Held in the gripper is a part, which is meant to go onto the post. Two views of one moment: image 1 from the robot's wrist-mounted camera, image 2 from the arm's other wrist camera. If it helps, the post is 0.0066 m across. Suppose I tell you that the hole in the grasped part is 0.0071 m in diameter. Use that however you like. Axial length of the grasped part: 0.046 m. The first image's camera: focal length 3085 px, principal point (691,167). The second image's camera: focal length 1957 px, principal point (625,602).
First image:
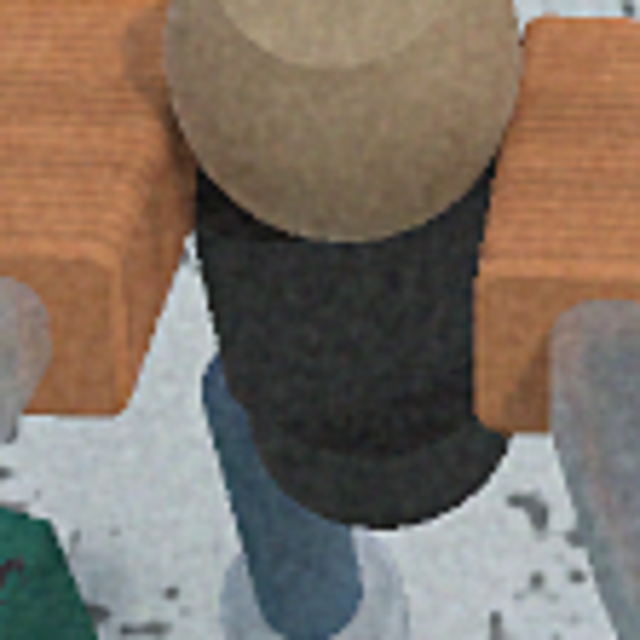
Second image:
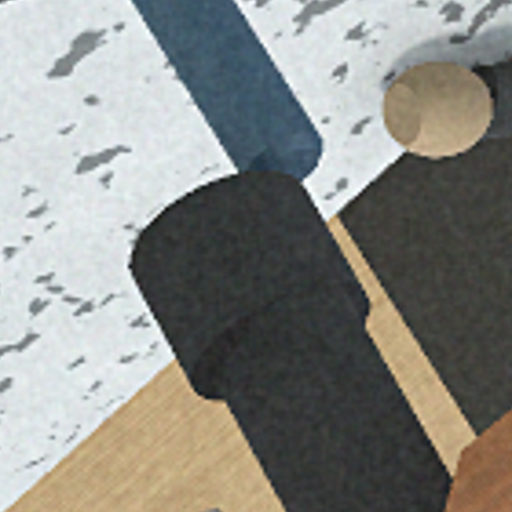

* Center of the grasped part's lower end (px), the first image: (383,405)
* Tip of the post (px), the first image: (260,380)
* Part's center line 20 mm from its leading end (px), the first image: (365,241)
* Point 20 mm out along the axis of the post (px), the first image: (218,200)
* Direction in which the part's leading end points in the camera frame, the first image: [-0.05, 0.46, 0.89]
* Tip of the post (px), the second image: (289,170)
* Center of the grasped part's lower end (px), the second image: (217,230)
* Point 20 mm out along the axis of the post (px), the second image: (428,390)
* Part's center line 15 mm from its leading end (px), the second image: (311,396)
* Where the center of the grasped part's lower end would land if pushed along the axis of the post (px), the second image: (214,225)
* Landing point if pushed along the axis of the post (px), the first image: (384,409)

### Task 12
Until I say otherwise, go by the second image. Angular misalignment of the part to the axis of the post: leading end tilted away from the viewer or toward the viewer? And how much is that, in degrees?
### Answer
1 deg away

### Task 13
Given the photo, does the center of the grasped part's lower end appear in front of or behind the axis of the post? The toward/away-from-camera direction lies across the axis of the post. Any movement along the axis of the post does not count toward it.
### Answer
Behind

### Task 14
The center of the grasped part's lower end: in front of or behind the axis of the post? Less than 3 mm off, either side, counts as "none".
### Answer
none

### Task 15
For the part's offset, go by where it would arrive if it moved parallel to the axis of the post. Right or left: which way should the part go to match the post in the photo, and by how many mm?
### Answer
Right, 7 mm

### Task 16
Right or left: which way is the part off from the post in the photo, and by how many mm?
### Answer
Left, 7 mm

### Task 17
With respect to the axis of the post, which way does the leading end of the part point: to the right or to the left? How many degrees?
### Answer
2 deg right

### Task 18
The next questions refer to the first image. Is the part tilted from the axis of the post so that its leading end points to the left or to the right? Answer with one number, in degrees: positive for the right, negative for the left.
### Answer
-1
